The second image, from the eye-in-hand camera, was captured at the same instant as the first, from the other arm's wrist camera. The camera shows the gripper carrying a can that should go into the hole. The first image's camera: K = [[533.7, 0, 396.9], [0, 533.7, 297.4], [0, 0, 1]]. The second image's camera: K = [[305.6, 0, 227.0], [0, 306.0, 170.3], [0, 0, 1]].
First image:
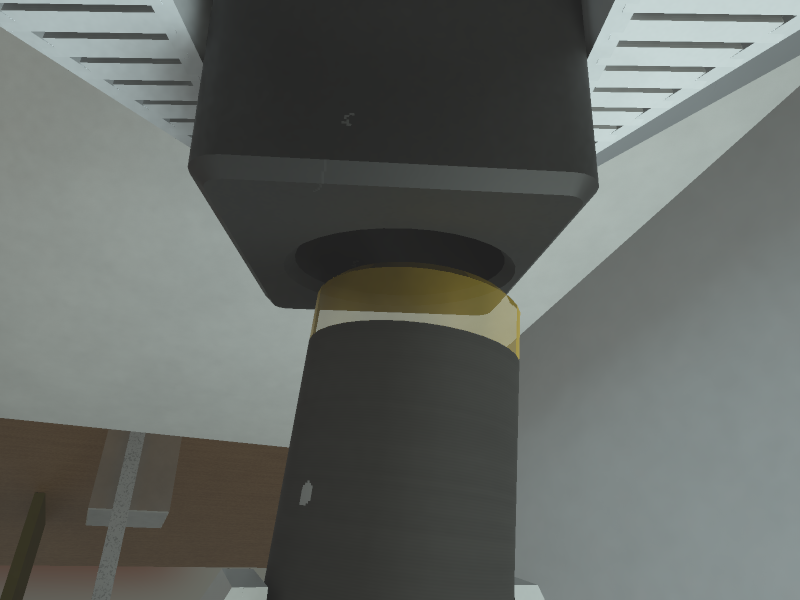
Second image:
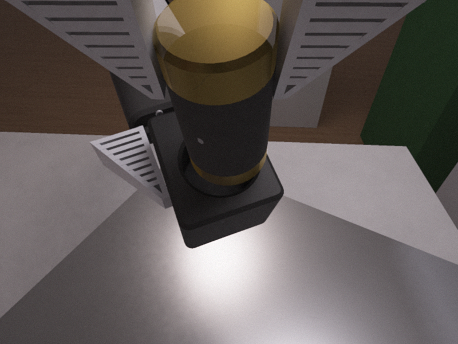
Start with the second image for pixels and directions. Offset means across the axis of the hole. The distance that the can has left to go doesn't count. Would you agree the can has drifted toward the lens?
No
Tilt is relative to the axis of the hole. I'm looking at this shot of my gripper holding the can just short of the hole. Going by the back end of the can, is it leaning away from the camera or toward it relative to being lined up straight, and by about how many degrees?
Away from the camera, 3°
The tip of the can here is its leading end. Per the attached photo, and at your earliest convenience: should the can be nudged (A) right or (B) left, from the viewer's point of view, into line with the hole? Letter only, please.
B
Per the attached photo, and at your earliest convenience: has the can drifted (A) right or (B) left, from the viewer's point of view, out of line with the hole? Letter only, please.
A
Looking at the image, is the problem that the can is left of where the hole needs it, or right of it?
It's right of it.
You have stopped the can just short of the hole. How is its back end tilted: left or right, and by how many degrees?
Left, 8°
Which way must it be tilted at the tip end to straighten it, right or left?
left
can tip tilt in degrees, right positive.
8
